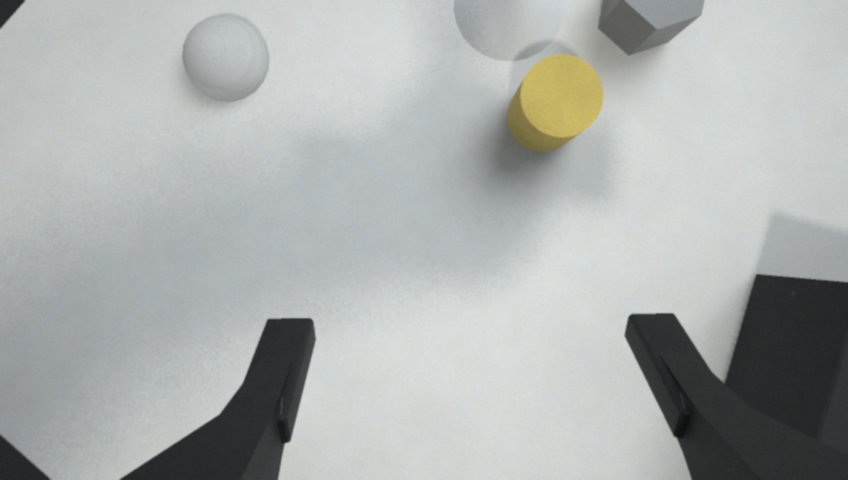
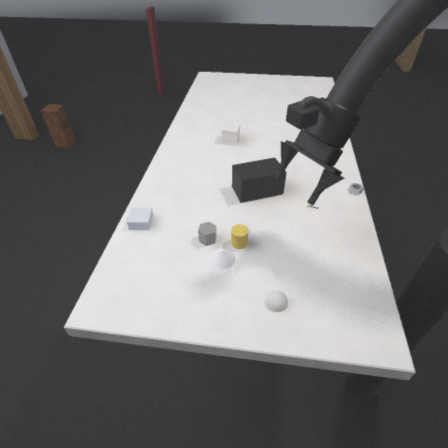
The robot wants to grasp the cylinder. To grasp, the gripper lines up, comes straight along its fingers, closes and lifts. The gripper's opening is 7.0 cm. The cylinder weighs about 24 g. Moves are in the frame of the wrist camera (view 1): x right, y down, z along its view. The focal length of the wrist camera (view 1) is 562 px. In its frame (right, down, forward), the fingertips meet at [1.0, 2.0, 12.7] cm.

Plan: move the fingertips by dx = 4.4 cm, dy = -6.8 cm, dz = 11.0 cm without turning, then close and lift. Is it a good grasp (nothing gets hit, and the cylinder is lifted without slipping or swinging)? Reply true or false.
true

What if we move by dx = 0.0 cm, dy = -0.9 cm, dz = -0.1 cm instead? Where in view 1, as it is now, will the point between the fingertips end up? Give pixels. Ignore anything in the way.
[470, 285]

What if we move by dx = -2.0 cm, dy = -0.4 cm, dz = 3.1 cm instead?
[391, 293]

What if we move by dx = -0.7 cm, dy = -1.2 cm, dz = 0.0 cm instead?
[437, 275]

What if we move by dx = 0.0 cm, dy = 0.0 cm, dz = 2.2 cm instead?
[463, 313]
